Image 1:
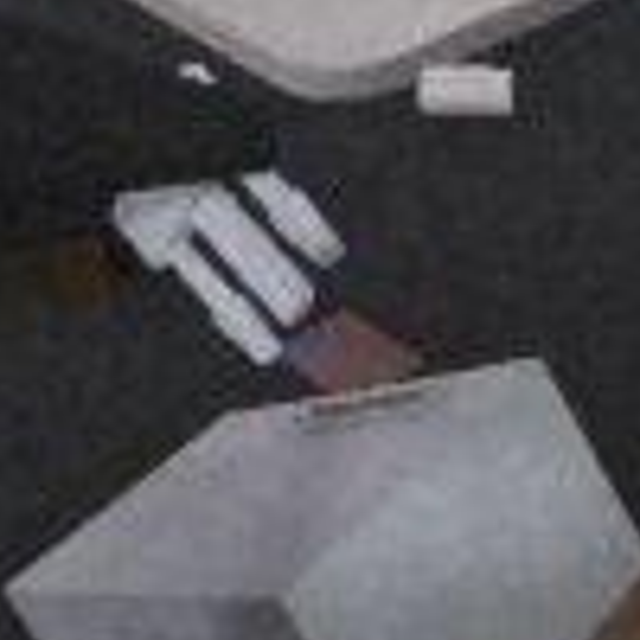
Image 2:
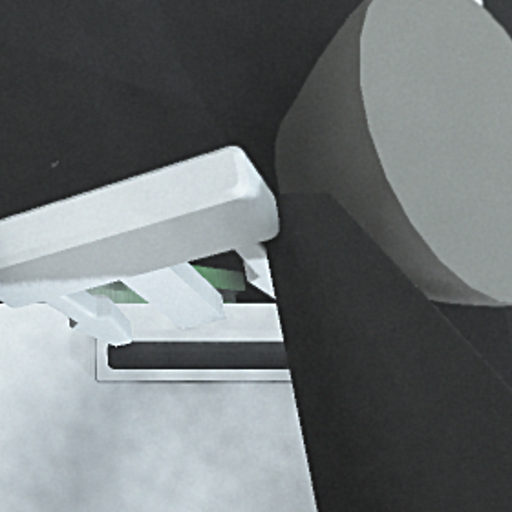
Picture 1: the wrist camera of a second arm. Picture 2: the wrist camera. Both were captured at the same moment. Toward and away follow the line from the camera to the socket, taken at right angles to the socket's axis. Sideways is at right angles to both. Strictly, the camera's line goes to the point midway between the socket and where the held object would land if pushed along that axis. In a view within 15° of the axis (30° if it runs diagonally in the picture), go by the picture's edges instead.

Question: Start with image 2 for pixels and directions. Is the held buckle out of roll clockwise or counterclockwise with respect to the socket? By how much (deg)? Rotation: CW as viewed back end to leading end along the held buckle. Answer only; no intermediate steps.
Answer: Counterclockwise, 5.9°

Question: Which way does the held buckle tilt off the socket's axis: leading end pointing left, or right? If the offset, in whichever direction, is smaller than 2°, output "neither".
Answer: Right

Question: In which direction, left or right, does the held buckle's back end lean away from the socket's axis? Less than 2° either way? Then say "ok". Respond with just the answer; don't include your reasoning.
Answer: Left

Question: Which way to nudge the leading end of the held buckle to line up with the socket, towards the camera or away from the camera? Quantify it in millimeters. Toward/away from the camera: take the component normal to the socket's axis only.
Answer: Towards, 0.3 mm

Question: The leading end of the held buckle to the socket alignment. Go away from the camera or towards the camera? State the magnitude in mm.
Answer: Towards, 0.3 mm

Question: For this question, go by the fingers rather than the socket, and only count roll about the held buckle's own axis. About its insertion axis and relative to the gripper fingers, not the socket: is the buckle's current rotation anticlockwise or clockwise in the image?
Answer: anticlockwise

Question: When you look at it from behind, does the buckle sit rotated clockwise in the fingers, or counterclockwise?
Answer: counterclockwise
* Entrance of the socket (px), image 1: (357,406)
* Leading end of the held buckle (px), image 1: (302,310)
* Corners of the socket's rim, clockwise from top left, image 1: (285,424), (304,409), (437,385), (418,402)
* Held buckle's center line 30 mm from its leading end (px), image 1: (194,190)
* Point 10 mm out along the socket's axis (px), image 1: (329,357)
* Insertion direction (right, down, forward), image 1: [0.47, 0.87, 0.13]
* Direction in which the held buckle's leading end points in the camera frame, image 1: [0.68, 0.68, -0.27]
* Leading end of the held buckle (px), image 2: (203,313)
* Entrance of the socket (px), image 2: (211,355)
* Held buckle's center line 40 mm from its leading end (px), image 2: (97,221)
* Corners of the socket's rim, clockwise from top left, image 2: (107,341), (314,341), (316,369), (107,369)
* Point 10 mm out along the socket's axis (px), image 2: (220,342)
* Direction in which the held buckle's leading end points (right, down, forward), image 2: [0.46, 0.34, 0.82]
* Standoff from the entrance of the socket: 18.7 mm
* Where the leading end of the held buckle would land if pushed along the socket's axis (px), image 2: (188,339)
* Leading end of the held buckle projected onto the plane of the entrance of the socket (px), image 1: (354,399)

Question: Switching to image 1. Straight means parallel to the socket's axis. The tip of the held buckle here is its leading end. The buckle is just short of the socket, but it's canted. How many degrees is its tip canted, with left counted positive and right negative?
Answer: -12.2°

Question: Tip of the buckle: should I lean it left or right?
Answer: Left.
